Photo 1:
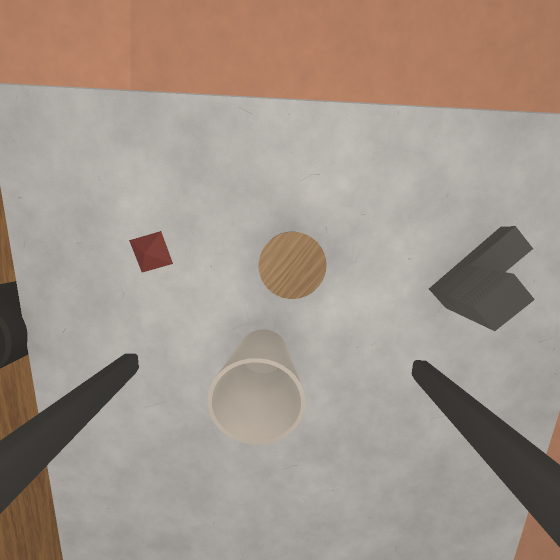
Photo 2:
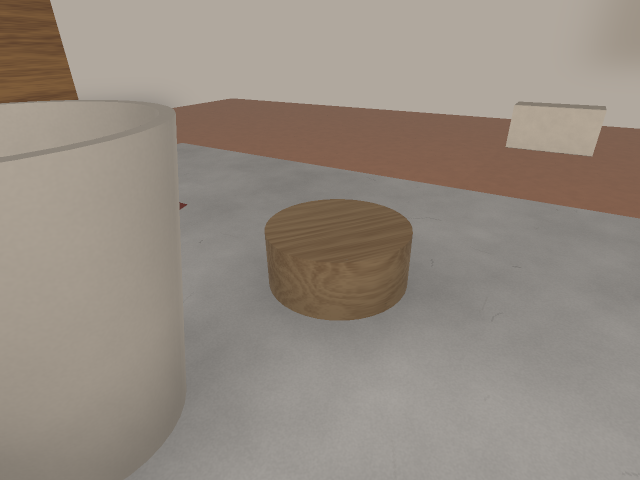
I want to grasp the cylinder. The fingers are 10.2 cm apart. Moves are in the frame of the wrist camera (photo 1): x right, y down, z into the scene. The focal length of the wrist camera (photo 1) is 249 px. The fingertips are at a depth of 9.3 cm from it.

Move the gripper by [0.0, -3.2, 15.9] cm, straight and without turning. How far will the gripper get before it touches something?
All the way

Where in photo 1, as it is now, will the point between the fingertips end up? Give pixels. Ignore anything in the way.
[278, 279]

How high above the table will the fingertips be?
1.2 cm

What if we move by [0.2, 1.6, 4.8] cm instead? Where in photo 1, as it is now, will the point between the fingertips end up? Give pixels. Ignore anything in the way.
[280, 365]

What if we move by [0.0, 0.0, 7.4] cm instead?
[277, 327]

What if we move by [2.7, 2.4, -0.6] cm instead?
[354, 439]

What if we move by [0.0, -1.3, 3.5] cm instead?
[277, 315]
